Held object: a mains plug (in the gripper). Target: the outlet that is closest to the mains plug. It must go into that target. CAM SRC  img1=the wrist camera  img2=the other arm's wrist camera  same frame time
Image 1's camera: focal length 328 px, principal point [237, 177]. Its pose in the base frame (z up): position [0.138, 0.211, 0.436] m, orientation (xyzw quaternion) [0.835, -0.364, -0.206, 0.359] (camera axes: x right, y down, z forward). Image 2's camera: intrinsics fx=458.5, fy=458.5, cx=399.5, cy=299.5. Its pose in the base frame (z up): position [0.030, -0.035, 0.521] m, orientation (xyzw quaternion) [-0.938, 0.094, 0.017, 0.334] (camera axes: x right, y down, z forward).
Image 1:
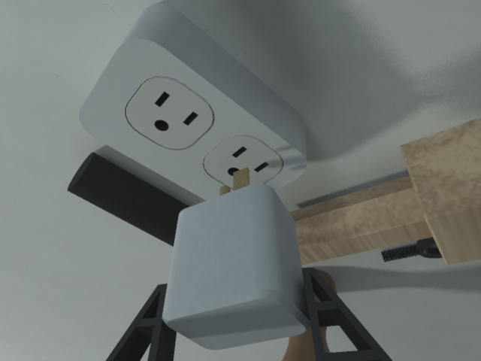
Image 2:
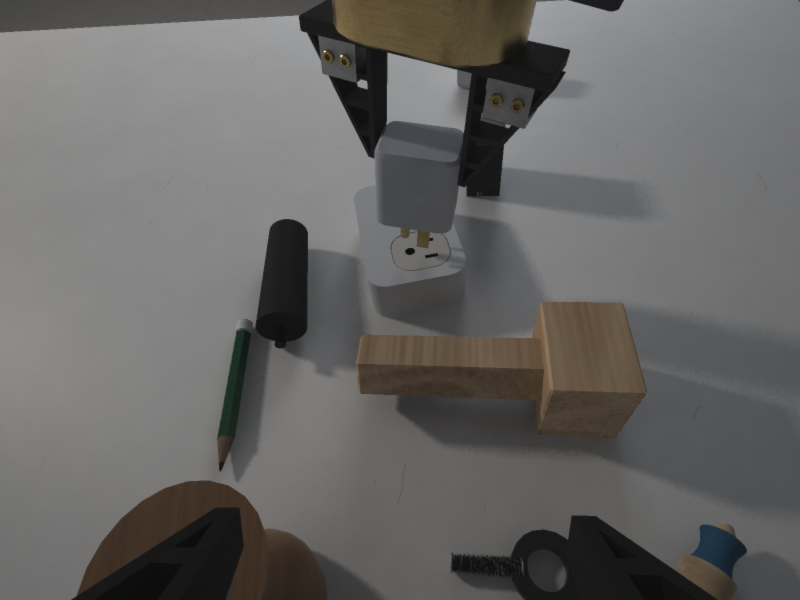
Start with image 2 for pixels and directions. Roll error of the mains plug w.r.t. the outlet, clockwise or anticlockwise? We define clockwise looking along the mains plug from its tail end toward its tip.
Clockwise

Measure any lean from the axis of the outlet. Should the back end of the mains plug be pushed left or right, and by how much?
Left, 7°

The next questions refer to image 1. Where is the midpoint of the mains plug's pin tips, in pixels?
[237, 184]

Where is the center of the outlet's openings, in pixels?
[242, 165]

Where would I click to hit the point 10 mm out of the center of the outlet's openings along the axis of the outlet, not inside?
[240, 182]

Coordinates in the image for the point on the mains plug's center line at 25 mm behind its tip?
[237, 232]

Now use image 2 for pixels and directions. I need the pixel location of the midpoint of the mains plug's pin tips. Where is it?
[415, 237]

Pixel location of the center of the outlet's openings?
[420, 249]

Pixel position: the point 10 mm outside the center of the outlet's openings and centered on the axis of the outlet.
[419, 236]

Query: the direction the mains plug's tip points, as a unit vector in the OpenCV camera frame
[-0.02, 0.63, 0.78]

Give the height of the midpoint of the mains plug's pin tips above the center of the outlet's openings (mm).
9.5 mm

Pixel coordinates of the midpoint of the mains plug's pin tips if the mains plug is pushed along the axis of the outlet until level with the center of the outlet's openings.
[416, 250]

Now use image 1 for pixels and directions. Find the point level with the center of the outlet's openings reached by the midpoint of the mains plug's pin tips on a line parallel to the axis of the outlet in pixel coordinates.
[239, 167]
